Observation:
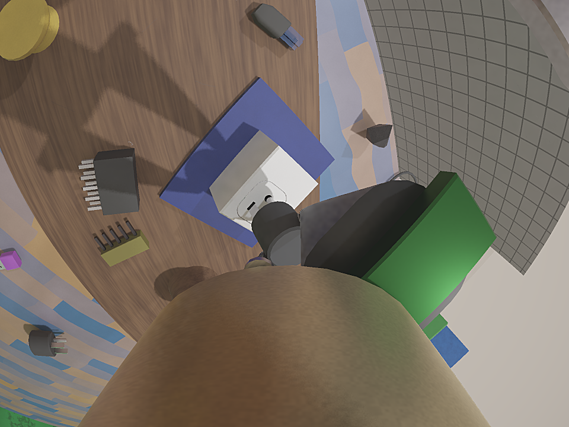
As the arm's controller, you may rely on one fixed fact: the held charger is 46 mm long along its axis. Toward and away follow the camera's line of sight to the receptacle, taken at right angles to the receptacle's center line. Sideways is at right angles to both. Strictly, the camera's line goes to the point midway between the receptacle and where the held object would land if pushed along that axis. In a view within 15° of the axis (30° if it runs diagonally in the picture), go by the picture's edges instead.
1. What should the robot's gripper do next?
It's lined up and straight, so slide it straight in.

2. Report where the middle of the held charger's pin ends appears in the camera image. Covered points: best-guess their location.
x=263, y=206

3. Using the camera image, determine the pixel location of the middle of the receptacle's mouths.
x=262, y=204

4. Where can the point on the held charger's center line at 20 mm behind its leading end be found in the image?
x=275, y=223

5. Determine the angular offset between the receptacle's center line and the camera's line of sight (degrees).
38

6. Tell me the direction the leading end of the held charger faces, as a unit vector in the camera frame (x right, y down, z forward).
[-0.42, -0.54, 0.73]

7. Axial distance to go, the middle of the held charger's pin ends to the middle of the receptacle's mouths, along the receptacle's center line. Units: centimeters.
0.19 cm

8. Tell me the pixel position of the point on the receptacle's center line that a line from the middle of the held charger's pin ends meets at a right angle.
x=263, y=206

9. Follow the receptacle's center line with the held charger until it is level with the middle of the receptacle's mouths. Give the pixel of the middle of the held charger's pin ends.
x=262, y=204

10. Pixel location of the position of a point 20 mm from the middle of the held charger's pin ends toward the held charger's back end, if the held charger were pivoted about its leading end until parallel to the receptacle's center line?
x=275, y=223
